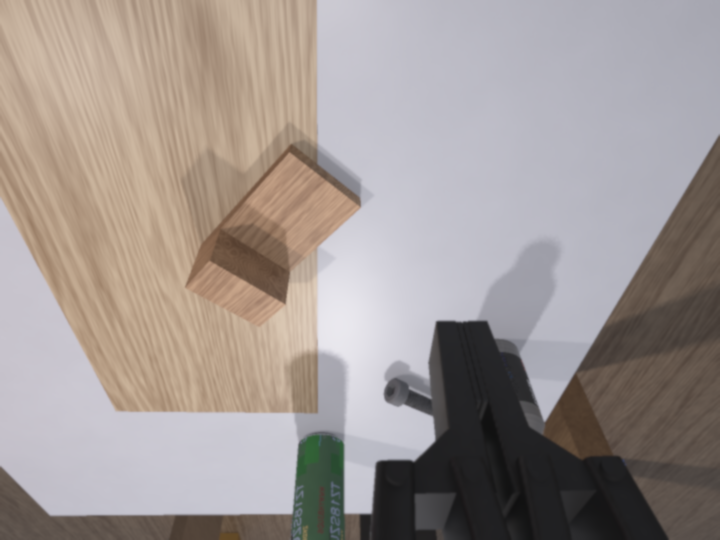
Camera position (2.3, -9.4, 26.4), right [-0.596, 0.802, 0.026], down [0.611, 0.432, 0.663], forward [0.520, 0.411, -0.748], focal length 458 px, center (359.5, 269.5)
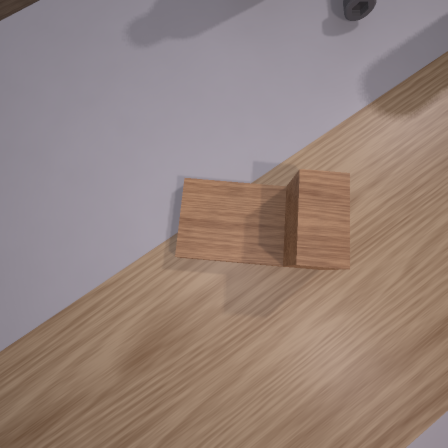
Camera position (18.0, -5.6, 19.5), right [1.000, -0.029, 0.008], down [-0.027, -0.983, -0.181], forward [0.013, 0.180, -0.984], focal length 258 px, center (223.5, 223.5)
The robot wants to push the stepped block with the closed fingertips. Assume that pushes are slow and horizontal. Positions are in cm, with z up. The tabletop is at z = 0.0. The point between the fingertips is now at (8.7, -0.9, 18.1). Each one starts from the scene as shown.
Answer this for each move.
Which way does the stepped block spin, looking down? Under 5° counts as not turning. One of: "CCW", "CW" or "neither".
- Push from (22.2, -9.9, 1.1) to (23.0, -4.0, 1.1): CCW
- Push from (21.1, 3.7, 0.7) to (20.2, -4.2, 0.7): CCW
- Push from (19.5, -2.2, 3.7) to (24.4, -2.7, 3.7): neither
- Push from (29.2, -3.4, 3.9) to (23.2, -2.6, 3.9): neither
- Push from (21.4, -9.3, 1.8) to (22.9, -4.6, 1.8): CCW
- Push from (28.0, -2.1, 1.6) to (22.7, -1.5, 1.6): CCW
